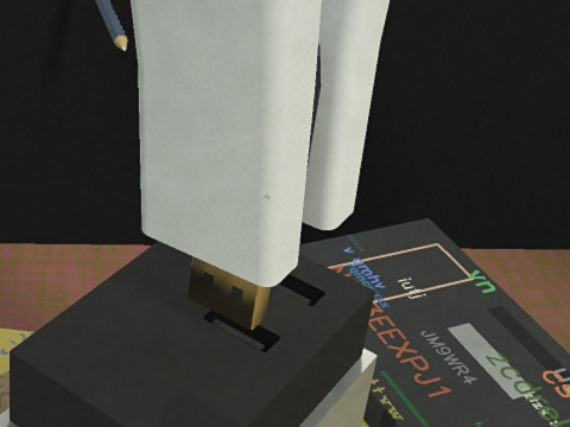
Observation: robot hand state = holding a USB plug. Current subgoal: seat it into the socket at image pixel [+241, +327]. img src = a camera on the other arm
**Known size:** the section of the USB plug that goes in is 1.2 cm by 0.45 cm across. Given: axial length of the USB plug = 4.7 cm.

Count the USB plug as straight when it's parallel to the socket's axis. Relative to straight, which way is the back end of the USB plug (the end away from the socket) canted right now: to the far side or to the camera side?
Far side

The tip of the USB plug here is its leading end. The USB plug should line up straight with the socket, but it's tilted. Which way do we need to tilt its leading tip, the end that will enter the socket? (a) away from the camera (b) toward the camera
a

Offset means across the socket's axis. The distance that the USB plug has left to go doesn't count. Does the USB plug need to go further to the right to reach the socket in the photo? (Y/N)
Y

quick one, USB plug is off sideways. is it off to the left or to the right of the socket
to the left

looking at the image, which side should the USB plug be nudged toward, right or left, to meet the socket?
right

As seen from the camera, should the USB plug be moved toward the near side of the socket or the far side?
far

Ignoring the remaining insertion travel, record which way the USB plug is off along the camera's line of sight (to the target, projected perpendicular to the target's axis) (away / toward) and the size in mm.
Toward, 5.7 mm

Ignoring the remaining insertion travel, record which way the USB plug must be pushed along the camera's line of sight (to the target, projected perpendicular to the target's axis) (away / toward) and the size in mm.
Away, 5.7 mm
